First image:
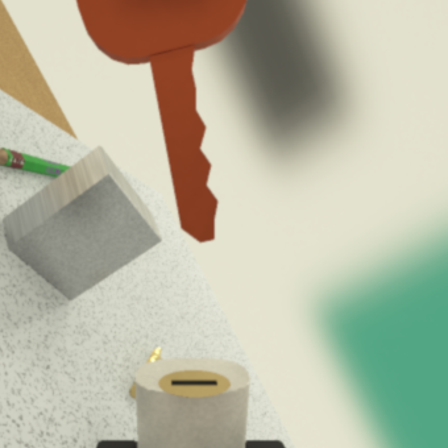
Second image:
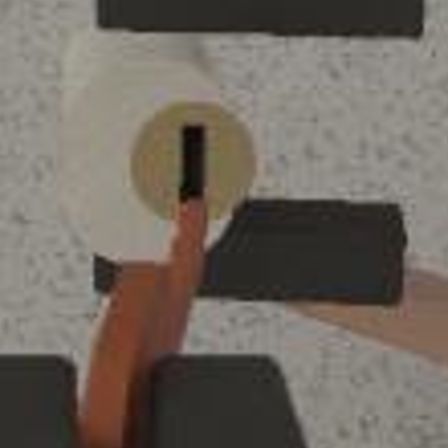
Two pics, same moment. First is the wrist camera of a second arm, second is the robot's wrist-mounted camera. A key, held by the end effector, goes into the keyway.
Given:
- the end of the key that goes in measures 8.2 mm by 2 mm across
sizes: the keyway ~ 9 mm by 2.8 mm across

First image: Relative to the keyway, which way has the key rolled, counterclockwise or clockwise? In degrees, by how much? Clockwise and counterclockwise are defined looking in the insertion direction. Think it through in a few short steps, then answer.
Across its tip, its midline runs from (200, 242) to (214, 239)
Matched to the keyway, that would run from (200, 242) to (214, 239)
So it's rolled about 0°
Answer: 0°
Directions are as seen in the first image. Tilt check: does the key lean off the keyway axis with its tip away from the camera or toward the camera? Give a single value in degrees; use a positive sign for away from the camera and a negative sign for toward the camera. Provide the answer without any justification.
-11
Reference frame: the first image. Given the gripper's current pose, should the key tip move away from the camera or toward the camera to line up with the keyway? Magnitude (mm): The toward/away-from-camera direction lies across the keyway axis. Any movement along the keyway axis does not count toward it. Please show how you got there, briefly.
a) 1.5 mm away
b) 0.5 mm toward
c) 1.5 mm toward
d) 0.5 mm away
The first image: tip at (207, 241), keyway at (194, 383)
The second image: tip at (198, 210), keyway at (193, 164)
Let g be the gap along the axis, d the offset away from the first image's camera, and s the offset to the right in the first image
s ≈ 1.8 mm
In the first image it looks 24.7 mm out along the axis: 0.93 g + 0.37 d = 24.7
In the second image it looks -0.8 mm across the axis (right is positive): -0.94 d + 0.35 s = -0.8
Solving: g = 26.0 mm, d = 1.5 mm
Answer: c
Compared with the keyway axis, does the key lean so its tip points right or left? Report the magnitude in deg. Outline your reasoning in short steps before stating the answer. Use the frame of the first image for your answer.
Tip at (207, 241)
30 mm back along its center line: (172, 42)
If it were straight, that would be at (213, 26)
The difference has a component of 41.2 px left
At about 6.5 px/mm, that's 41.2 / 6.5 = 6.3 mm
Its rear end leans asin(6.3 / 30) = 12° that way, so its tip points right
Answer: 12° right
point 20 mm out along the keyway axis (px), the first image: (196, 278)
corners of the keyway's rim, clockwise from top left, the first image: (171, 380), (216, 380), (217, 385), (171, 385)
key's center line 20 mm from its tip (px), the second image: (169, 313)
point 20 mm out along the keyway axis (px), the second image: (207, 212)
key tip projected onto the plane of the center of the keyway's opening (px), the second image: (181, 147)
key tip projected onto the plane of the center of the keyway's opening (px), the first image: (203, 380)
